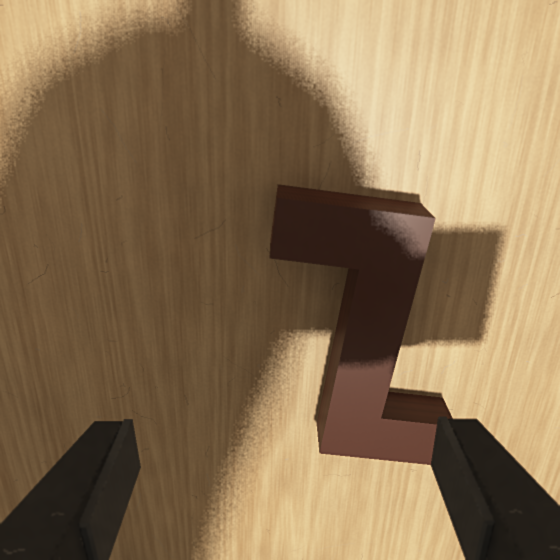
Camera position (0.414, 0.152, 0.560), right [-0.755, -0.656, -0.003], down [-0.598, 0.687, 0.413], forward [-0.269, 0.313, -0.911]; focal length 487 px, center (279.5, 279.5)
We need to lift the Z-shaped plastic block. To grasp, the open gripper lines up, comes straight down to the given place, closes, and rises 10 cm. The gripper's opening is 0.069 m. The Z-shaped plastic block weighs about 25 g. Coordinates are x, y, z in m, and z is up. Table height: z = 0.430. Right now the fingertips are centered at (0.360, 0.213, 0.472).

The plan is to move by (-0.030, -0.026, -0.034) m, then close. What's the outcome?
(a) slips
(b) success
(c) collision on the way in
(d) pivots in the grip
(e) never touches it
b

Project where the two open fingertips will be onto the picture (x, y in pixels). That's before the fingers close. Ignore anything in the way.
(300, 360) and (533, 358)

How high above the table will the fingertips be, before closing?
0.008 m

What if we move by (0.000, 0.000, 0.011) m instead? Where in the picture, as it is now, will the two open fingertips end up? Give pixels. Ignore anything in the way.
(123, 478) and (448, 476)

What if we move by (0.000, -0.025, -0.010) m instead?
(208, 349) and (500, 347)

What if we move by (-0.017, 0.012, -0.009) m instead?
(172, 478) and (431, 476)

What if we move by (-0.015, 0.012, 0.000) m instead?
(159, 502) and (436, 500)

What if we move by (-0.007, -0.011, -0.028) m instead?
(208, 360) and (452, 358)

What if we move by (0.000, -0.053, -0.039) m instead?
(286, 226) and (542, 223)

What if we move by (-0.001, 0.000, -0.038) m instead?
(174, 355) and (401, 354)
